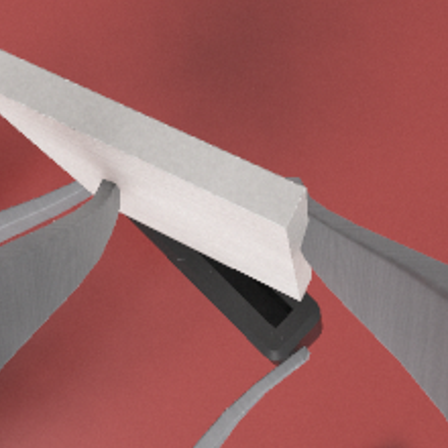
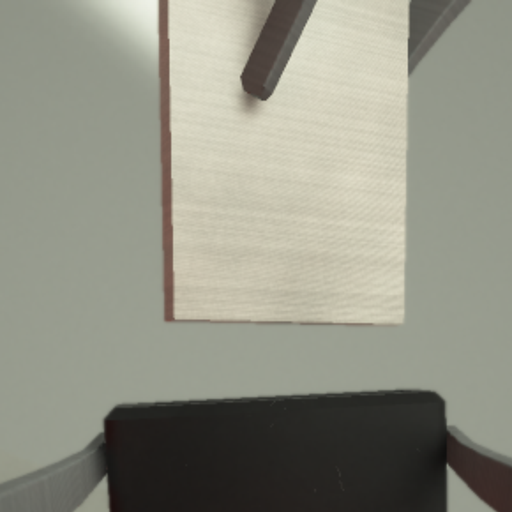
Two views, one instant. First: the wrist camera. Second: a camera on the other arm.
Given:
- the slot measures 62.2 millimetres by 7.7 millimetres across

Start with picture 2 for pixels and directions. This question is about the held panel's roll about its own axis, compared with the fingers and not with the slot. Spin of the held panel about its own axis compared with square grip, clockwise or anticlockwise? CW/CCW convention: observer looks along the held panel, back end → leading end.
clockwise
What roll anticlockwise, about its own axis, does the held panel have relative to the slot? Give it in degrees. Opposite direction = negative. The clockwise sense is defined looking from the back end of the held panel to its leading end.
17.8
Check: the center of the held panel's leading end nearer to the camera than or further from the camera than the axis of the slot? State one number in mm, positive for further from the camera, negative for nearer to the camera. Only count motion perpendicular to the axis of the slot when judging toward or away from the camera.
0.0
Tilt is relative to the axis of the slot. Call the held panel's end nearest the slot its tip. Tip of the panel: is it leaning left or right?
Left.
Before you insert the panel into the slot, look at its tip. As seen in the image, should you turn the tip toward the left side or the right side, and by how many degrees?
The right side, 2.2 degrees
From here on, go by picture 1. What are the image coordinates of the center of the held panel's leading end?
(204, 239)
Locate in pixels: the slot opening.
(208, 245)
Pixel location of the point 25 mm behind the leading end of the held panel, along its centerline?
(189, 220)
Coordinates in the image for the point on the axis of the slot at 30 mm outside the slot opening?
(191, 221)
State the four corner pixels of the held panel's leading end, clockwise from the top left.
(116, 182), (311, 277), (300, 301), (104, 204)
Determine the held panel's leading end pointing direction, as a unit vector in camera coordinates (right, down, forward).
[0.14, 0.31, 0.94]
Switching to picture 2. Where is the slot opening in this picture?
(283, 397)
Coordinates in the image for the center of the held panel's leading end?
(291, 323)
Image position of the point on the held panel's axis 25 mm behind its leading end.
(291, 216)
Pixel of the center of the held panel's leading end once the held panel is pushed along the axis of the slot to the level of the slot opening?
(294, 396)
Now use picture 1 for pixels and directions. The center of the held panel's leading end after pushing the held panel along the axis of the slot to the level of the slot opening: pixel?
(213, 252)
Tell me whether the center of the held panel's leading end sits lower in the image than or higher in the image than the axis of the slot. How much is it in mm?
2.2 mm lower
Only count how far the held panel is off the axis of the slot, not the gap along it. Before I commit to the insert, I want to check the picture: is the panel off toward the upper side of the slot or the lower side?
It's off toward the lower side in the picture.
